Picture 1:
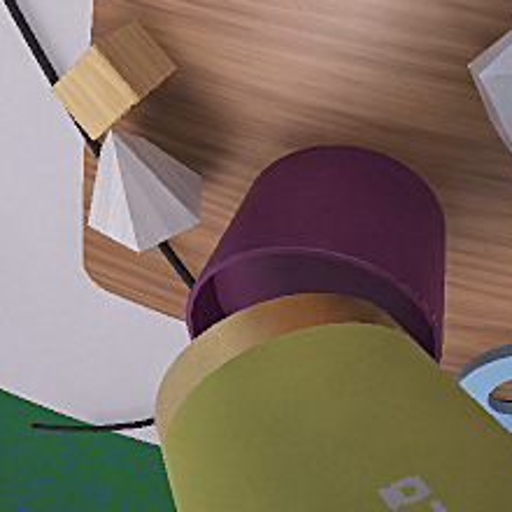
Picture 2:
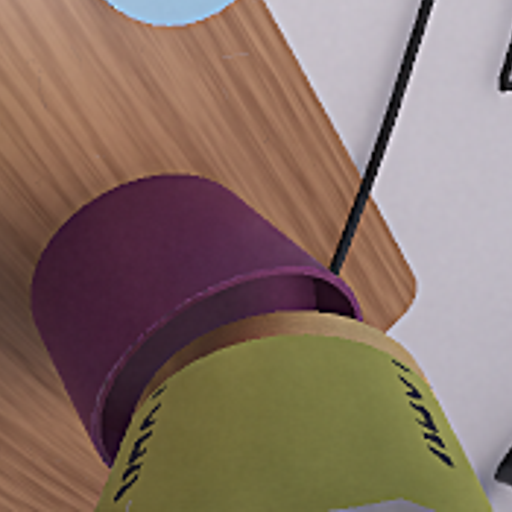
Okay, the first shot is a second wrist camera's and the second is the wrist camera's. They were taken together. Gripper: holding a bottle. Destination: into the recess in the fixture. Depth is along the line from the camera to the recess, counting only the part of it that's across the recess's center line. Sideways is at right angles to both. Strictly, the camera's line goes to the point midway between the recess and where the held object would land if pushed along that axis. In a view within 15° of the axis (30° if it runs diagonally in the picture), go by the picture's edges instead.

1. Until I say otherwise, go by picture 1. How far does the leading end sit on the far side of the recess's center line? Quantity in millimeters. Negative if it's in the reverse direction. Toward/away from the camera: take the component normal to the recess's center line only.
0.5
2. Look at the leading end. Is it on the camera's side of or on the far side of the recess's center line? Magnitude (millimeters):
0.5 mm to the far side
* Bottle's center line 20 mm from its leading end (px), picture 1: (316, 446)
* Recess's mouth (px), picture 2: (238, 389)
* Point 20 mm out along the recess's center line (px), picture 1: (291, 401)
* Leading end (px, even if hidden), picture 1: (286, 395)
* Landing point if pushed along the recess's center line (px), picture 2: (243, 391)
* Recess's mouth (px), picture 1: (309, 346)
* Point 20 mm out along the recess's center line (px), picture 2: (282, 440)
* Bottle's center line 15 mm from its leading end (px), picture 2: (284, 470)
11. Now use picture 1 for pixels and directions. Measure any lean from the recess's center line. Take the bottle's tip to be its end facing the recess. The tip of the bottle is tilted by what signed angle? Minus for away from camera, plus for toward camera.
-18°
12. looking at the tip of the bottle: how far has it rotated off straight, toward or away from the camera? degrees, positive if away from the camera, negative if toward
+18°
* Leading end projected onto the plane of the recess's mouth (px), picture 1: (302, 345)
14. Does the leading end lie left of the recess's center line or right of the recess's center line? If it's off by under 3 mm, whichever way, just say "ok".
ok
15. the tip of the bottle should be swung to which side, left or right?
right
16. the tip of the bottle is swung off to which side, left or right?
left
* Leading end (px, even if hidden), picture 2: (282, 436)
